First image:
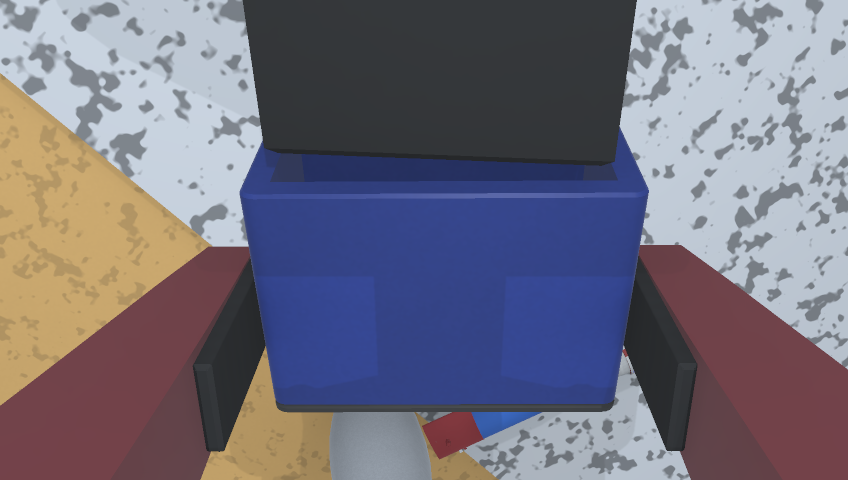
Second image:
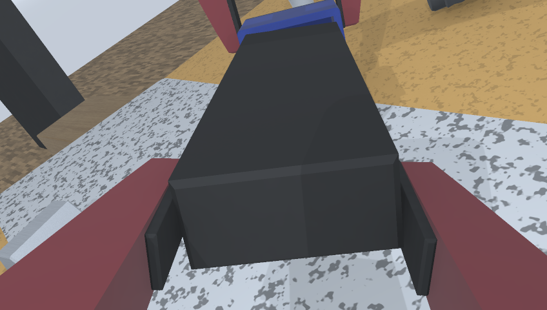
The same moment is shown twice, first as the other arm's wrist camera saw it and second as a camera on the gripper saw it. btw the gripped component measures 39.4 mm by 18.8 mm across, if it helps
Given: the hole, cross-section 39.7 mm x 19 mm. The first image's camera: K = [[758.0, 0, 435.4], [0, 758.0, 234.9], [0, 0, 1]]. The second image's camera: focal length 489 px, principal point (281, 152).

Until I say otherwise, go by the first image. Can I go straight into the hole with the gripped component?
No. Turn the gripped component 5.2° counterclockwise, as seen from its back end. Then push it straight in.
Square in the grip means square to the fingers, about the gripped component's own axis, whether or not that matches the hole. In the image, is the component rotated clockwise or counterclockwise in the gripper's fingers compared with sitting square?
counterclockwise
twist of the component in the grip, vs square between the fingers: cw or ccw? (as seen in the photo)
ccw
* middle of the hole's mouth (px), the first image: (443, 144)
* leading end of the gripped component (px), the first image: (443, 128)
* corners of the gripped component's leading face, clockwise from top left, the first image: (311, 97), (590, 106), (601, 165), (278, 153)
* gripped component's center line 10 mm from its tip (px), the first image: (443, 49)
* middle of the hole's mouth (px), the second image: (293, 47)
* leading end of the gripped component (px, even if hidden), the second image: (293, 49)
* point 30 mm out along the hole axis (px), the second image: (293, 64)
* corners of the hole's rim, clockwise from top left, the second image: (244, 37), (333, 16), (341, 58), (255, 78)
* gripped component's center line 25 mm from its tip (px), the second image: (293, 62)
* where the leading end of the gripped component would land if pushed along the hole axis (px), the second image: (293, 48)
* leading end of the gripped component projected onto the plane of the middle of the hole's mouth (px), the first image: (443, 143)
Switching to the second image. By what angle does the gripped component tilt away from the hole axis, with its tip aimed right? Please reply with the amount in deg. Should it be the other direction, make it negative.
0.2
